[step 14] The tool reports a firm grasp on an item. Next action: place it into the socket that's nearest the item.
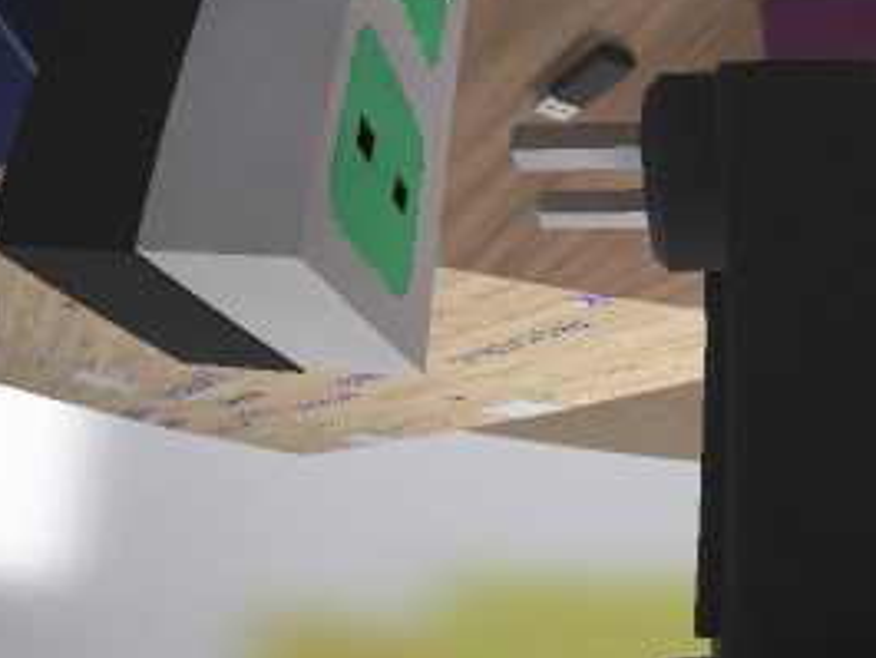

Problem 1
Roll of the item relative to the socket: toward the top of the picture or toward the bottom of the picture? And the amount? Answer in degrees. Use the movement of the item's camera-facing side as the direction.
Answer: 0°
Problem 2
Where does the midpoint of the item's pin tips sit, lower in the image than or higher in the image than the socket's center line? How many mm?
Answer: lower, 2.1 mm
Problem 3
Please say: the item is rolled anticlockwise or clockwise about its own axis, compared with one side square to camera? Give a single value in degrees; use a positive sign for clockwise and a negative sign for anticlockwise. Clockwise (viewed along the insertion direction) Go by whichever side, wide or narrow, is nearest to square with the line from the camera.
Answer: +26
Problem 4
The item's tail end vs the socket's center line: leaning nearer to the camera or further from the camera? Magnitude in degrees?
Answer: nearer, 2°
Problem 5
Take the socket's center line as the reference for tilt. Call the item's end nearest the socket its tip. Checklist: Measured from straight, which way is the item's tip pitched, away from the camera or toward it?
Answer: The tip is pitched 2° away from the camera.
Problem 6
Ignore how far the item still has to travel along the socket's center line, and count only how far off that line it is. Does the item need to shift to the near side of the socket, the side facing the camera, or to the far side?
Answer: far
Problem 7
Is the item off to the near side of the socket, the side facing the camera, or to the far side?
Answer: near
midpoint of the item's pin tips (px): [527, 181]
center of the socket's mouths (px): [384, 168]
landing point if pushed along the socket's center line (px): [351, 180]
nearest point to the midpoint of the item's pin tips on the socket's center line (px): [542, 168]
